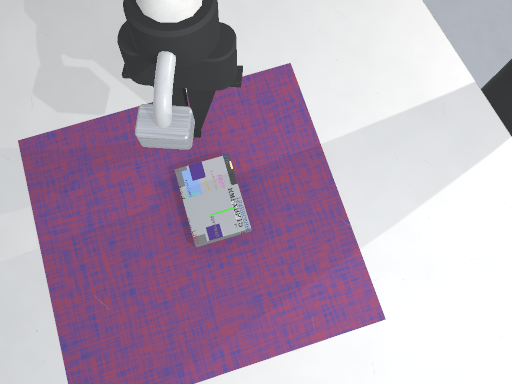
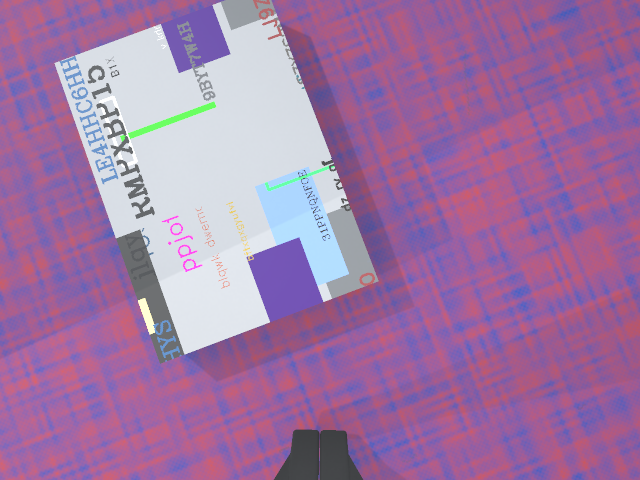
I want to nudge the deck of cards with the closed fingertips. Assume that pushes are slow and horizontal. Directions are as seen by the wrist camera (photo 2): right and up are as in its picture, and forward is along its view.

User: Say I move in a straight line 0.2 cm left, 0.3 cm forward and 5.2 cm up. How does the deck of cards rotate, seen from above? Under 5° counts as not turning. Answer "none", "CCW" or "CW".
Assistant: CCW

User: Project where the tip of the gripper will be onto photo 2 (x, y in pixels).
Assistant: [311, 255]
